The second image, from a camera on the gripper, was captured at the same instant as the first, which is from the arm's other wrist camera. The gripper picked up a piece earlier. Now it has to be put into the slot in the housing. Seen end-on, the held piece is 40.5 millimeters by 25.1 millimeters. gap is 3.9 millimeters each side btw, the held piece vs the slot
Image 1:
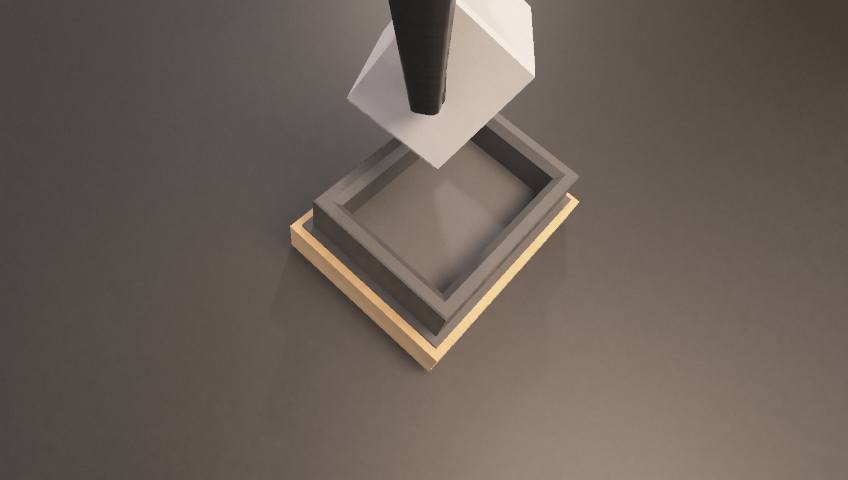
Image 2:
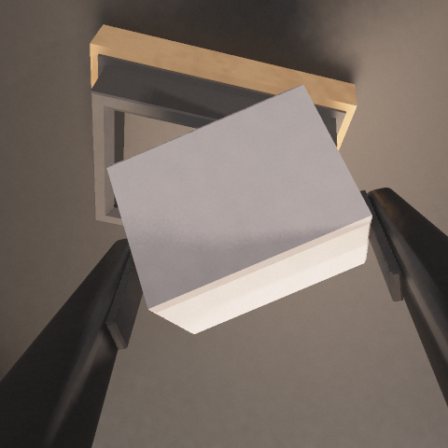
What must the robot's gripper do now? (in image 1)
Swing the piece's rear end 25.2° left and 21.0° toward the camera, pivoting on its leading end. Turn it 24.7° clockwise, as seen from its rear end. Shift the piece 18.5 mm right and 12.3 mm toward the camera. Then guide it straight in.

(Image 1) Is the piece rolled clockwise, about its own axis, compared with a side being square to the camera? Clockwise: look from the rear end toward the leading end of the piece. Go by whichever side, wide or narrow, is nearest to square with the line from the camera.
no
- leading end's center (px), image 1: (406, 96)
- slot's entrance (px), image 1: (455, 187)
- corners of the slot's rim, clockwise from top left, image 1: (342, 201), (464, 102), (556, 174), (443, 290)
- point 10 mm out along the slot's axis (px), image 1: (464, 164)
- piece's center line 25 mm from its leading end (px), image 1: (475, 18)
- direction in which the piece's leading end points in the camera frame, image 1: [-0.63, 0.54, 0.56]
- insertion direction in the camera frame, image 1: [-0.17, 0.46, 0.87]
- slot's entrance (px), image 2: (204, 187)
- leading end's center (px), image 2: (218, 154)
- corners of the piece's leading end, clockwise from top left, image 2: (111, 164), (298, 85), (306, 146), (154, 210)
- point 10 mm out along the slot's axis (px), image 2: (197, 213)
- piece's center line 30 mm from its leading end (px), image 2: (269, 280)
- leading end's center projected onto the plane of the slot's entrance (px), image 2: (226, 120)
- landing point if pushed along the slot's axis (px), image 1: (398, 130)
